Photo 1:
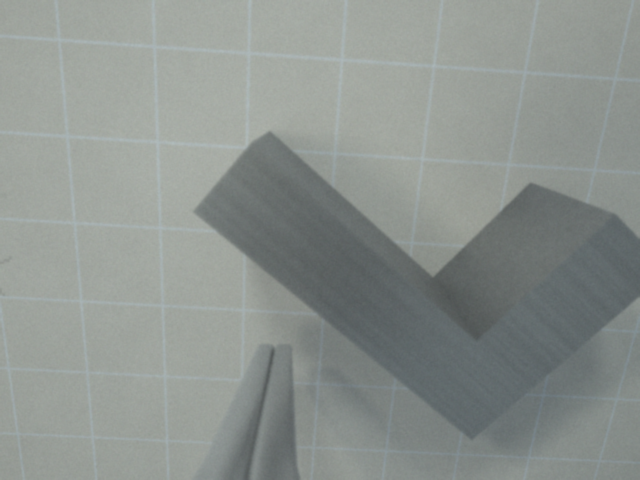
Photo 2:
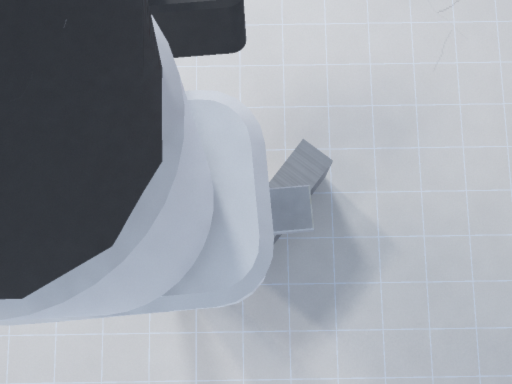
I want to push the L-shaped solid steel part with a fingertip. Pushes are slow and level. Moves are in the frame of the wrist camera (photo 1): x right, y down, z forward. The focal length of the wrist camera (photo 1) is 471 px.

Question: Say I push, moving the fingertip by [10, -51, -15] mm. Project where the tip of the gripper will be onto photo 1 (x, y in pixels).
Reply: [316, 126]

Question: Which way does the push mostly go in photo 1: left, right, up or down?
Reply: up

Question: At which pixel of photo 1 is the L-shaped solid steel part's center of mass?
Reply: [416, 274]

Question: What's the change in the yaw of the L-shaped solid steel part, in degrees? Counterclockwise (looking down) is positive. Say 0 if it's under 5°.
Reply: -33

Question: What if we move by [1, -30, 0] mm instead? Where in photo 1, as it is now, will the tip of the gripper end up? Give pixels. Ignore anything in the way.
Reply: [279, 229]

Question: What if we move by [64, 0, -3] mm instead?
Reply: [555, 361]
